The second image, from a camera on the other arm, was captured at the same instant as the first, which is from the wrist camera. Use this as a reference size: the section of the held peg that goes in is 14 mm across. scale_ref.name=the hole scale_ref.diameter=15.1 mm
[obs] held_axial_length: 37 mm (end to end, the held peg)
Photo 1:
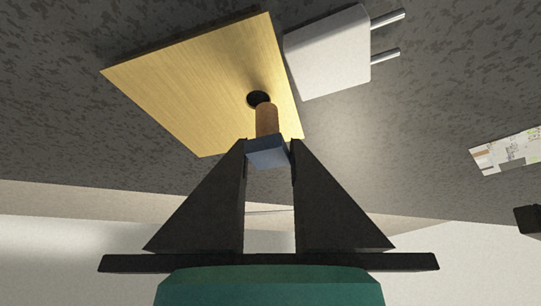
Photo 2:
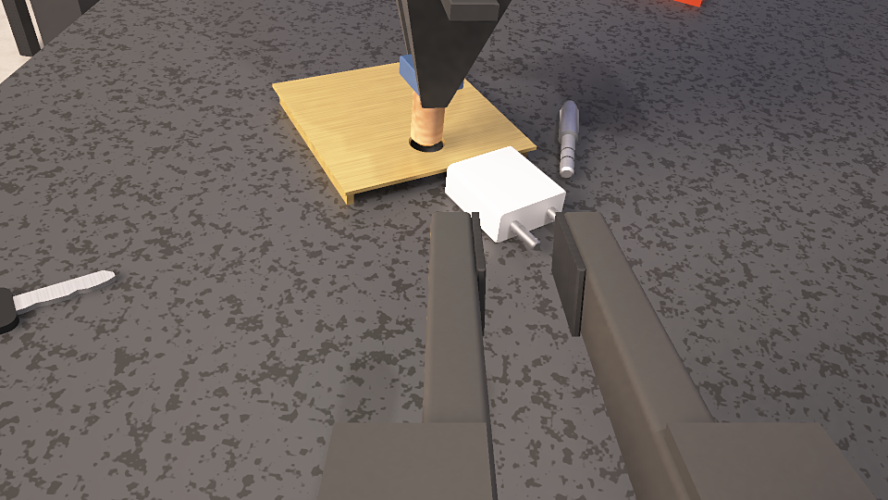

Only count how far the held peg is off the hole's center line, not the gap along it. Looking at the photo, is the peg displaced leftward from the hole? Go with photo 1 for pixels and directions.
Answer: No
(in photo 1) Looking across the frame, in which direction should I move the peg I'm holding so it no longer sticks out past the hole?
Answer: To the left.
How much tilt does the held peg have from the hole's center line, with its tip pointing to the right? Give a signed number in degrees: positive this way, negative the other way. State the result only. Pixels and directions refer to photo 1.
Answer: -2
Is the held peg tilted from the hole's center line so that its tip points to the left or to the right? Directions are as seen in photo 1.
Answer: left
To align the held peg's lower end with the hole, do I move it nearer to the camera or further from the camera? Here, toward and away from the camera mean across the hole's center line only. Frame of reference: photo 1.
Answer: nearer
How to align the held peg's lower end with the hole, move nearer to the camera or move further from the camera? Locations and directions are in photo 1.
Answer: nearer
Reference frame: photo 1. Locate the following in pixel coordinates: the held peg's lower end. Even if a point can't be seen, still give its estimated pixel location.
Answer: [266, 108]
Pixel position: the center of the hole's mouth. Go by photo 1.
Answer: [257, 100]
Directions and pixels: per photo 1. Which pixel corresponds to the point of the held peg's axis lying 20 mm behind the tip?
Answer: [267, 133]
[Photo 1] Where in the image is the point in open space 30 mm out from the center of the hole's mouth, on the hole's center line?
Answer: [256, 138]
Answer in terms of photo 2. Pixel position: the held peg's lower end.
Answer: [426, 139]
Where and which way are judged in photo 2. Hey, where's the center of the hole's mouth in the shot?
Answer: [427, 142]
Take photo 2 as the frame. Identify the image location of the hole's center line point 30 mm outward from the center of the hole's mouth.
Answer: [431, 82]
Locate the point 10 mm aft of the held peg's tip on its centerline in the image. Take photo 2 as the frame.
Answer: [427, 120]
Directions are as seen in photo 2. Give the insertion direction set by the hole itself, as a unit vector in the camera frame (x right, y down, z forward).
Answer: [-0.08, 0.75, 0.66]
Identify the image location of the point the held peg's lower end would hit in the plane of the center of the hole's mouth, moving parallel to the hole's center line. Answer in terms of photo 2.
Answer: [425, 148]
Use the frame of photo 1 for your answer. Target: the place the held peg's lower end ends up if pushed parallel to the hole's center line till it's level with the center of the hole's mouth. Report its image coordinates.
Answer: [266, 102]
